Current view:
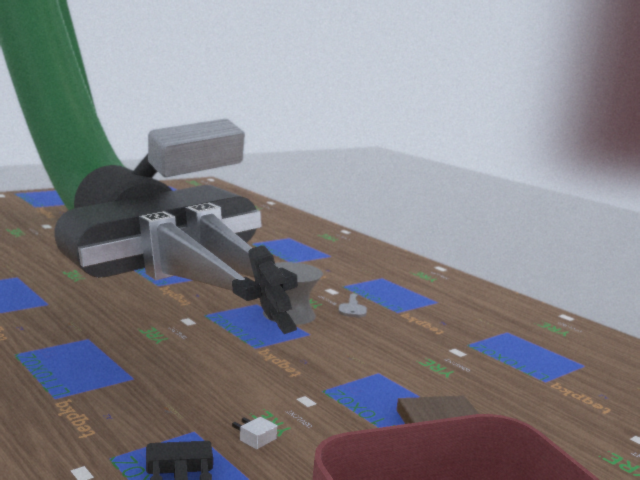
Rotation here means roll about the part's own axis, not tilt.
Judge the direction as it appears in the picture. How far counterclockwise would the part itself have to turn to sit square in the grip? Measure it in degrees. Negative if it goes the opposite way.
-9
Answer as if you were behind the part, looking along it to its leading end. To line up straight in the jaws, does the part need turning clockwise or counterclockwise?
Counterclockwise
